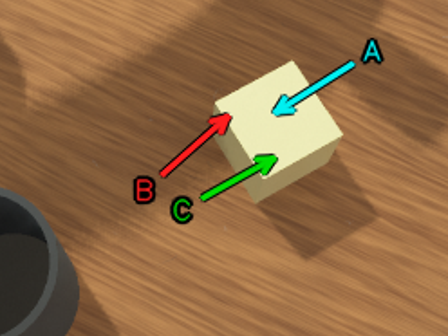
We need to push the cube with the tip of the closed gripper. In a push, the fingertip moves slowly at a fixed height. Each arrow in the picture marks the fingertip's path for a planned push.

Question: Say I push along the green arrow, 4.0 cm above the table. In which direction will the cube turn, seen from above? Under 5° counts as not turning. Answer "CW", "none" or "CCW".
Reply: CCW
